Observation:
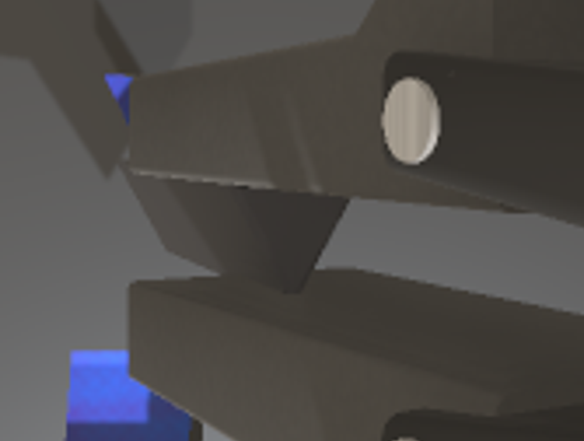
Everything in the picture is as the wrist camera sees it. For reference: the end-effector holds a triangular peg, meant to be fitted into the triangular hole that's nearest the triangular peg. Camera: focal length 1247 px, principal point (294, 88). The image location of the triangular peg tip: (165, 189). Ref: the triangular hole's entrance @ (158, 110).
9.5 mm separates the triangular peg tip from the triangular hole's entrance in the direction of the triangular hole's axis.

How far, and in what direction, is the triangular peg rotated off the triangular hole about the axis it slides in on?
4 degrees counterclockwise
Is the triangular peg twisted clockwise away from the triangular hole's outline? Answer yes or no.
No
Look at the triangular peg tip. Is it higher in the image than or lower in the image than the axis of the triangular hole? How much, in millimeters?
lower, 9.2 mm
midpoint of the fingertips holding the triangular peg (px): (247, 222)
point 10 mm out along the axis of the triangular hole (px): (178, 110)
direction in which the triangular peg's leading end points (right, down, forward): [-0.34, 0.02, 0.94]
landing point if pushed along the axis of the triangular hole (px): (147, 185)
